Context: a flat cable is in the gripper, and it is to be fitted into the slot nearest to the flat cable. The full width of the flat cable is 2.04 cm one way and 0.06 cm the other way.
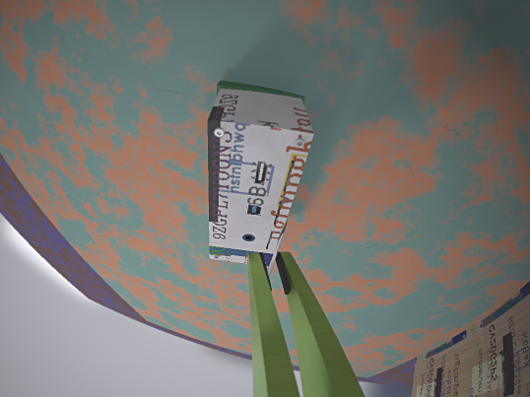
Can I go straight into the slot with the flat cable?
Not yet. Tilt the flat cable's back end 17° to the right and 14° nearer to the camera, pivoting on its tip. Move the flat cable 3.8 mm to the left. Then push it straight in.
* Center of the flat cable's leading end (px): (284, 223)
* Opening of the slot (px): (278, 213)
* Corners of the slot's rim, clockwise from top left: (280, 200), (282, 201), (275, 224), (273, 224)
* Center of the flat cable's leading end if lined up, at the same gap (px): (278, 223)
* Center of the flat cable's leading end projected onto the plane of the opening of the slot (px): (284, 213)
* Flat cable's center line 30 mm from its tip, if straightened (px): (285, 269)
